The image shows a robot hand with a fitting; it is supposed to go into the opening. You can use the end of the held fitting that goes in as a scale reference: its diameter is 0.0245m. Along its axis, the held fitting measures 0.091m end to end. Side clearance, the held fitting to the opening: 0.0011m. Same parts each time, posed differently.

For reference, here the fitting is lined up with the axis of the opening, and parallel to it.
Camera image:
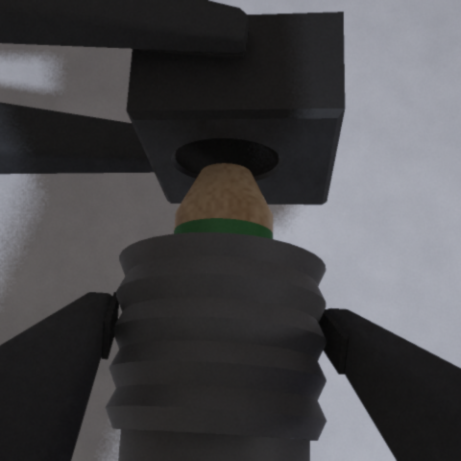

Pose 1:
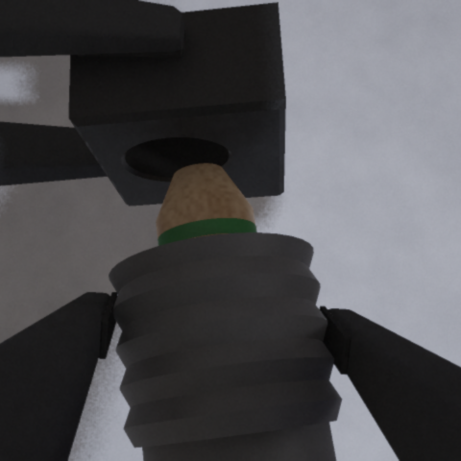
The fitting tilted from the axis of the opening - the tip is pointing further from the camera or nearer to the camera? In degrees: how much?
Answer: 0.4° nearer

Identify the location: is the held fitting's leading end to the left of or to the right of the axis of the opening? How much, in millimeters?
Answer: 5 mm right
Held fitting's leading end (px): (198, 173)
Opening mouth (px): (177, 161)
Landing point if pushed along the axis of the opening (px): (197, 161)

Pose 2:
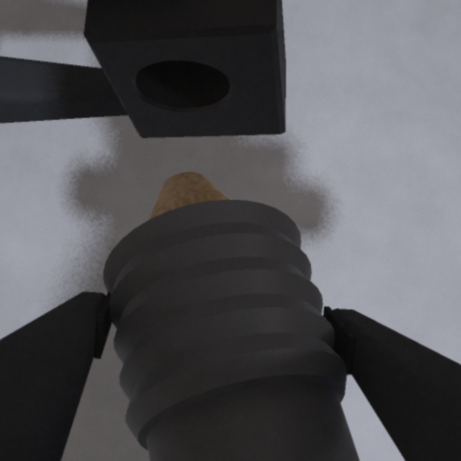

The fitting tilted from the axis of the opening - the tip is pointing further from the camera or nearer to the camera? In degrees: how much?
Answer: 15.1° further

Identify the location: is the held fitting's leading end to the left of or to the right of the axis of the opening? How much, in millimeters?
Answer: 2 mm right
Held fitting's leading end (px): (184, 186)
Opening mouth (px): (182, 88)
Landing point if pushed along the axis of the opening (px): (190, 88)

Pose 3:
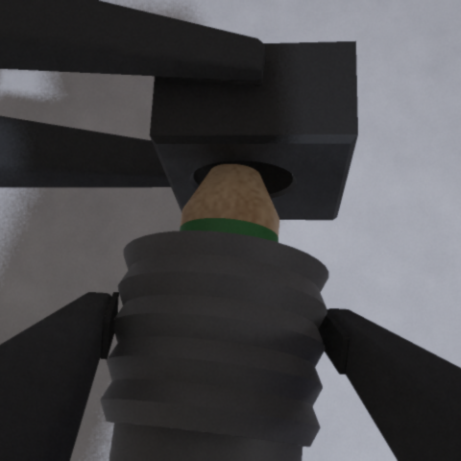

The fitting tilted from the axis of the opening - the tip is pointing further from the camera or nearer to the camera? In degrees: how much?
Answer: 0.3° further

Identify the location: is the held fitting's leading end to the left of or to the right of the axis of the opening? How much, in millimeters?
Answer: 2 mm left
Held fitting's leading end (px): (235, 174)
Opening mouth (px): (242, 182)
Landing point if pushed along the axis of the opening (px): (235, 169)

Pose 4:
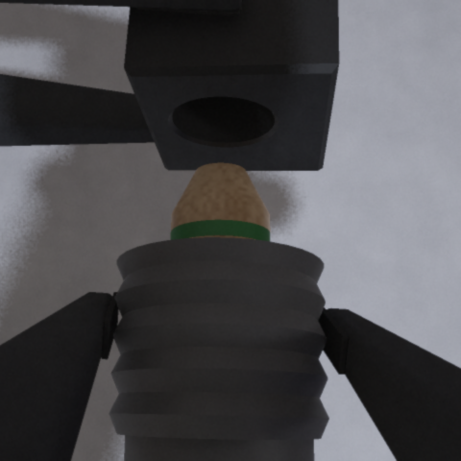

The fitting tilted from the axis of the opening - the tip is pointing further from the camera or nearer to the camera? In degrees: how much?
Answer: 1.8° nearer

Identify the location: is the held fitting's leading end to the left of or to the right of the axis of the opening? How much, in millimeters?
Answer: 0 mm
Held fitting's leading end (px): (220, 172)
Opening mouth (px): (223, 123)
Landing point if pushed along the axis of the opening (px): (223, 123)

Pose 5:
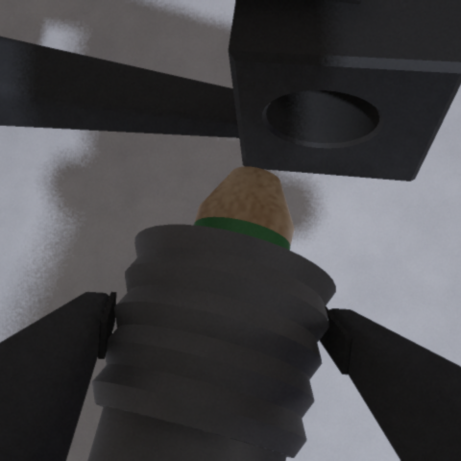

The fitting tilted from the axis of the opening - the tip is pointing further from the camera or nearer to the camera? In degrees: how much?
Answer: 0.8° further

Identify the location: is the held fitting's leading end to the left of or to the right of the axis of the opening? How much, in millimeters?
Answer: 14 mm left
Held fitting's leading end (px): (256, 178)
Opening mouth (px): (321, 121)
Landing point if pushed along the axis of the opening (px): (260, 140)

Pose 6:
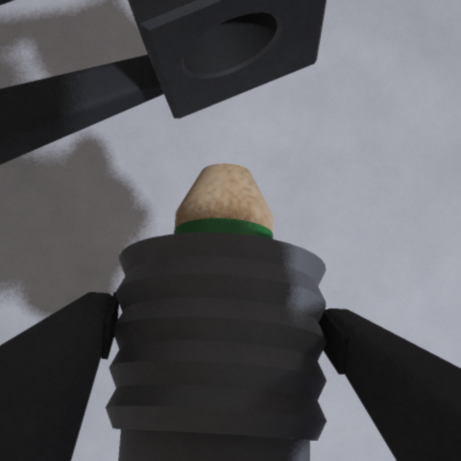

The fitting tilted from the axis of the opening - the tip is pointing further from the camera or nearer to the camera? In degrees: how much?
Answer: 8.8° further

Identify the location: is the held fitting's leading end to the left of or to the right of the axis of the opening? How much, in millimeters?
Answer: 14 mm left
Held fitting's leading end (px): (226, 173)
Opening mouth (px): (231, 47)
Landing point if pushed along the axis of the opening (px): (182, 68)
